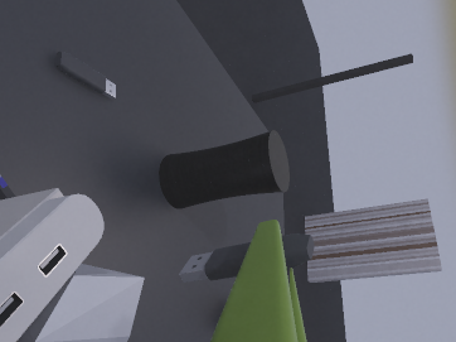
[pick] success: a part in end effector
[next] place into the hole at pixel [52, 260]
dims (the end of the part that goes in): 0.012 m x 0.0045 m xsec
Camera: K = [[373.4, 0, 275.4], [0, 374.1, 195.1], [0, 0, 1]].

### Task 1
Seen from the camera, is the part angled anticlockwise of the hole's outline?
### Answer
No

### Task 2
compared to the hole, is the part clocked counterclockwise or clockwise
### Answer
clockwise

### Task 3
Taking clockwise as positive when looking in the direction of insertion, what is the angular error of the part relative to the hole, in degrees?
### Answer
8.1°

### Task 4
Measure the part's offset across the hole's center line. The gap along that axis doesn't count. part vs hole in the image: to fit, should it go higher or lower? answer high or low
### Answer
high

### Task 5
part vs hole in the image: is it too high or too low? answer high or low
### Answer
low

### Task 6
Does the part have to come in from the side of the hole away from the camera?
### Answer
Yes

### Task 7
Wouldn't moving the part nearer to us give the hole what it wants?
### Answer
Yes

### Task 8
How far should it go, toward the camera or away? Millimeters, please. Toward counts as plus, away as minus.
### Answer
+22.7 mm

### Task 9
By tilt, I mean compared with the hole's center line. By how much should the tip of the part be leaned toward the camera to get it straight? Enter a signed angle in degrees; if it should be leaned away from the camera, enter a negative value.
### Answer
2.6°

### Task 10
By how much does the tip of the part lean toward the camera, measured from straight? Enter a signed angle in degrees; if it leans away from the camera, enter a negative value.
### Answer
-2.6°

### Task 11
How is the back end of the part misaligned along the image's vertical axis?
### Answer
Tilted up
